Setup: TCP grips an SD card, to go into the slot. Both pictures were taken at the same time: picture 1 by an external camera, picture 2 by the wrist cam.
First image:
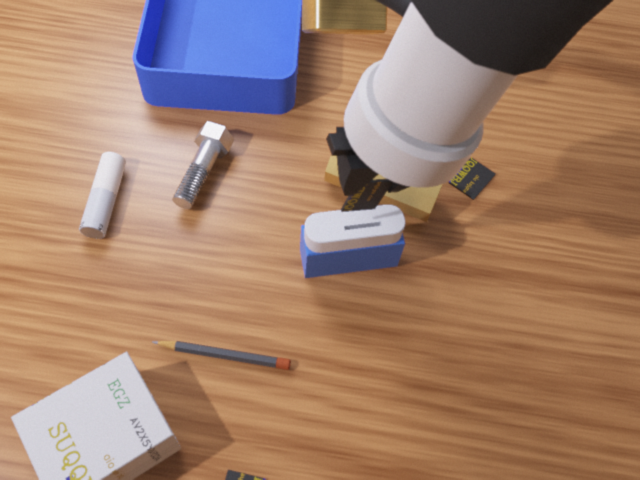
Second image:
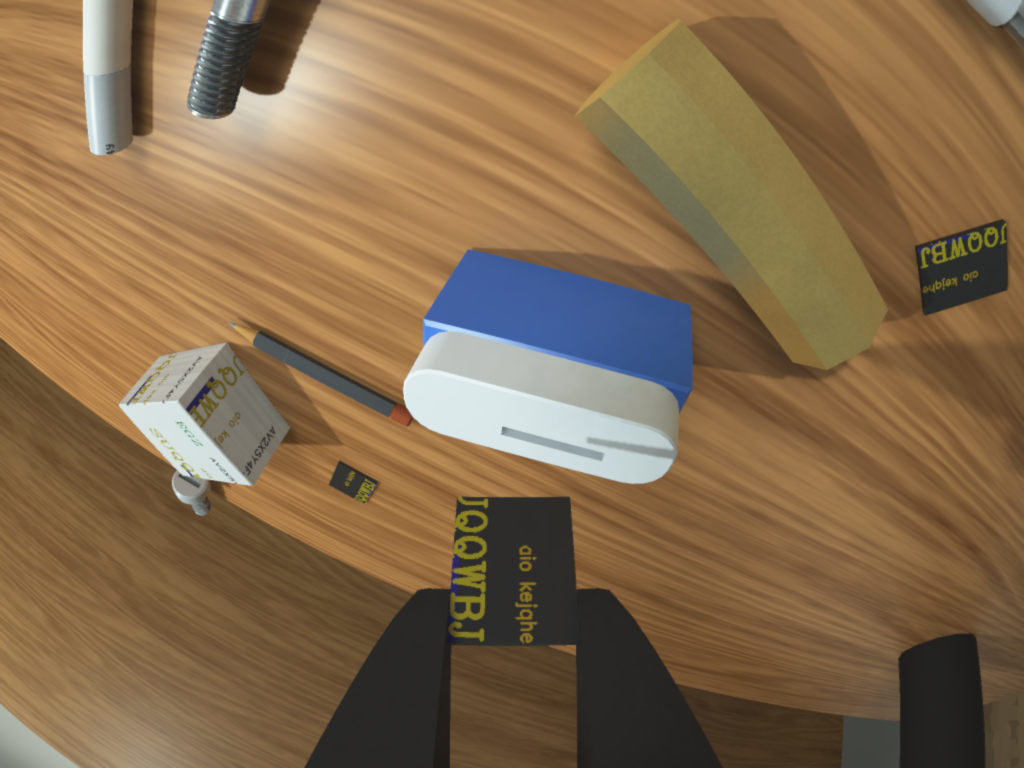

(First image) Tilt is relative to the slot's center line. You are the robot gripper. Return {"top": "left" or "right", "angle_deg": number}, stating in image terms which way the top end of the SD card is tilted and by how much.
{"top": "right", "angle_deg": 13}
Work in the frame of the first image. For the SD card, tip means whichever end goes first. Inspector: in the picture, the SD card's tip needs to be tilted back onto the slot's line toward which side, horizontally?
Right
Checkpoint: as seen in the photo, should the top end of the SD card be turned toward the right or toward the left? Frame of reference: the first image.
left
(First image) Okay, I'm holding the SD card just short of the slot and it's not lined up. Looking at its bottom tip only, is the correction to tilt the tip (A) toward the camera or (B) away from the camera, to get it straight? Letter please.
B
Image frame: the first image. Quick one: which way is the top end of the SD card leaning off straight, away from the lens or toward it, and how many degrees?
Away from the lens, 6°
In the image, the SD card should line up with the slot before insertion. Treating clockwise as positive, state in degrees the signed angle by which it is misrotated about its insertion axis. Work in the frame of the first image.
-6°
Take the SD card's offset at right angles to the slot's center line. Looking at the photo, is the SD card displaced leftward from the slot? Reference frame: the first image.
Yes
